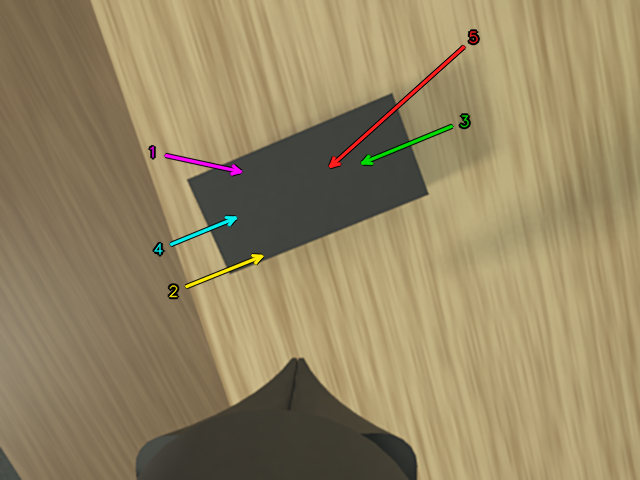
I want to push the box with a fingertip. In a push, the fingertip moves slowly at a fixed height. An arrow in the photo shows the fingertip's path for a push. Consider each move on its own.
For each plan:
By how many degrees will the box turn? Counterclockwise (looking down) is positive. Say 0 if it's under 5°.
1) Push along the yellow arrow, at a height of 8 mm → 9
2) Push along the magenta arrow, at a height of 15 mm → 10
